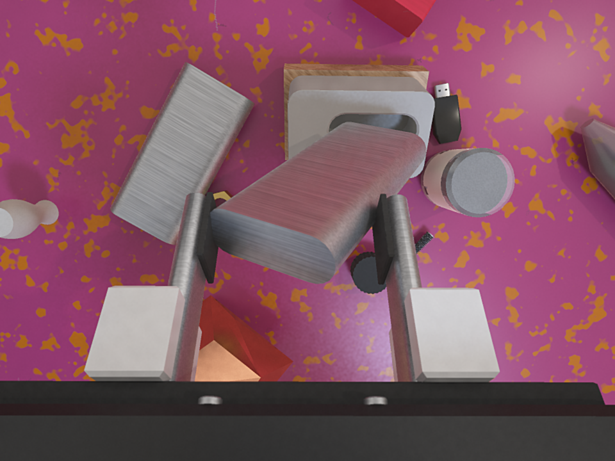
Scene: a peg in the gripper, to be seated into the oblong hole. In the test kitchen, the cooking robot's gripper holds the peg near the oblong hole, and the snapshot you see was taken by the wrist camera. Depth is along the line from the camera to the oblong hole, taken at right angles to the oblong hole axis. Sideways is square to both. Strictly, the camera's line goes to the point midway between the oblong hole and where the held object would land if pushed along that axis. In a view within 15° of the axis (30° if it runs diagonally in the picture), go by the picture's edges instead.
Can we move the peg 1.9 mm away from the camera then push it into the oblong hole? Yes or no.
No. Tilt the peg's tail end 25° right and 14° away from the camera, pivoting on its tip. Then make that move, and slide it straight in.
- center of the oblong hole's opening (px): (373, 131)
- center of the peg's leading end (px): (378, 144)
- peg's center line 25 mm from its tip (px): (356, 164)
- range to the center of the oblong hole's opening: 21.0 cm
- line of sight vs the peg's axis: 27°
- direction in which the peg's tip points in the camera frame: [0.47, -0.47, 0.75]
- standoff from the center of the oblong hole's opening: 21.1 mm
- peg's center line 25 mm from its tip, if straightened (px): (388, 168)
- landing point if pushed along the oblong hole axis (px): (371, 127)
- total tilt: 29°
